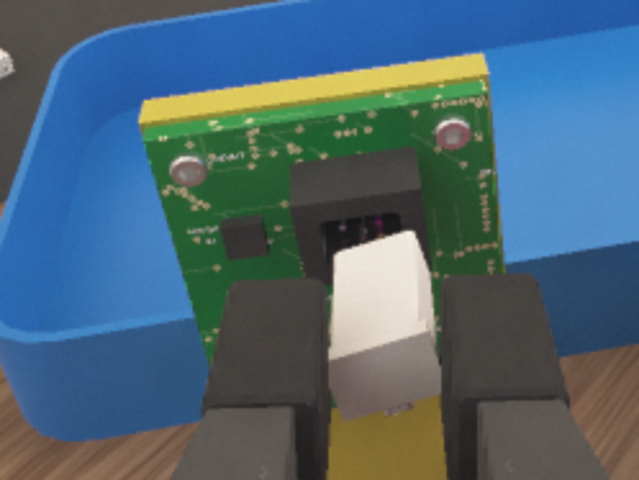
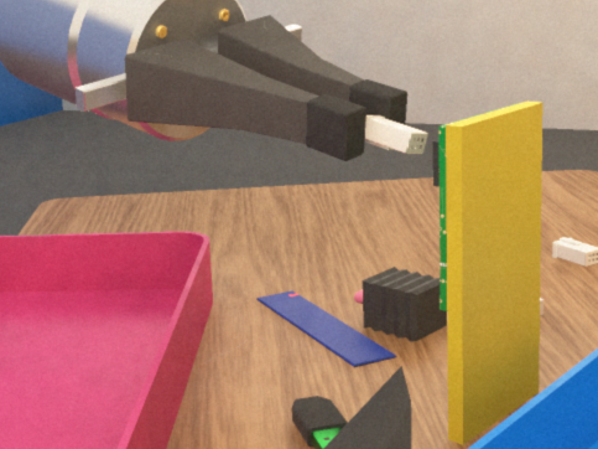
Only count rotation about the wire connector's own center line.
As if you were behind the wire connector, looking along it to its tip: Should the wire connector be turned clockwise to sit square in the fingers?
yes
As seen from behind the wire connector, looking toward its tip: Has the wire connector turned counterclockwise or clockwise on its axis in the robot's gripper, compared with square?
counterclockwise
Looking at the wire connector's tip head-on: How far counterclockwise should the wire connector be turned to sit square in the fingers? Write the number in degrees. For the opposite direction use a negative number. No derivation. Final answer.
18
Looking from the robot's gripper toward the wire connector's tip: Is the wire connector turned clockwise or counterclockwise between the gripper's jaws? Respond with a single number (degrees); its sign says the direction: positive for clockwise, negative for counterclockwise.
-18
